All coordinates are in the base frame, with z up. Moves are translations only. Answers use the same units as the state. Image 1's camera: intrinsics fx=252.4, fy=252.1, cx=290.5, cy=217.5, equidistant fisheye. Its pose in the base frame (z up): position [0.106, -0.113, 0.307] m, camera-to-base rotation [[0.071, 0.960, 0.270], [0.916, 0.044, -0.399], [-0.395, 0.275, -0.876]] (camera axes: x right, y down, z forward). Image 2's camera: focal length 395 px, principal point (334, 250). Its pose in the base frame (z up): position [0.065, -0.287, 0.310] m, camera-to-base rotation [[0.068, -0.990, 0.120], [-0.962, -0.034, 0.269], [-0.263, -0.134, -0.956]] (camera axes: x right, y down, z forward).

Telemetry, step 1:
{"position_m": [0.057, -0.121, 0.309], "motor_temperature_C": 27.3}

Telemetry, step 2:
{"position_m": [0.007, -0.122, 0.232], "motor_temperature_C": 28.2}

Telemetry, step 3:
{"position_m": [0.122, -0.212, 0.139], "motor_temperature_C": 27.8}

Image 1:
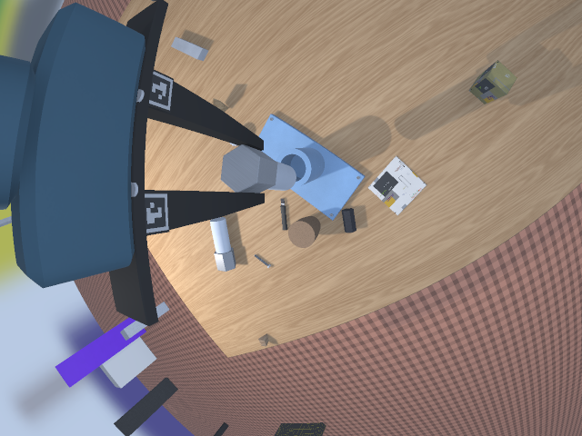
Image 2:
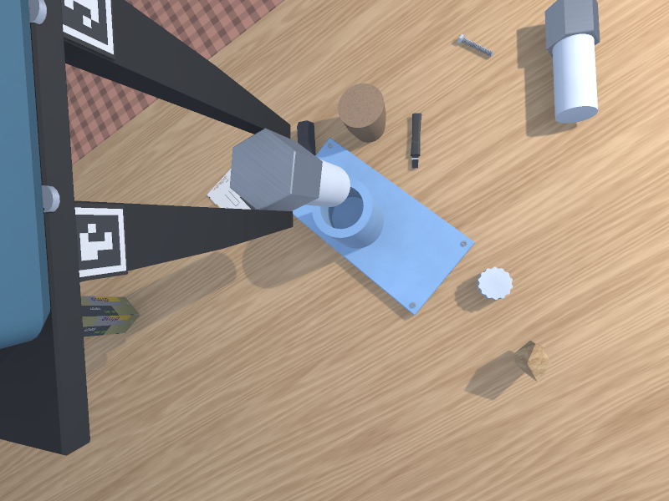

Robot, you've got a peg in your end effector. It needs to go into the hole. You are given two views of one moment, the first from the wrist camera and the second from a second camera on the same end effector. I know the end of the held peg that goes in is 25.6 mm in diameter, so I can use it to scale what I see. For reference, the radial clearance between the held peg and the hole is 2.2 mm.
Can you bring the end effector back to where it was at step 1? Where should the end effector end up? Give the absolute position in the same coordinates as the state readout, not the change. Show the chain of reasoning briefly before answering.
Now at [0.122, -0.212, 0.139]
Move by [-0.065, 0.091, 0.170]
x: 0.122 - 0.065 = 0.057
y: -0.212 + 0.091 = -0.121
z: 0.139 + 0.170 = 0.309
=> [0.057, -0.121, 0.309]
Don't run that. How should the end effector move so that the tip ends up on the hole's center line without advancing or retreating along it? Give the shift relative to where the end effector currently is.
[-0.007, -0.001, 0.000]
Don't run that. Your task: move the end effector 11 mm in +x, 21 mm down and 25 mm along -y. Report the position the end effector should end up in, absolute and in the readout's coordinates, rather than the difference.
[0.133, -0.237, 0.118]
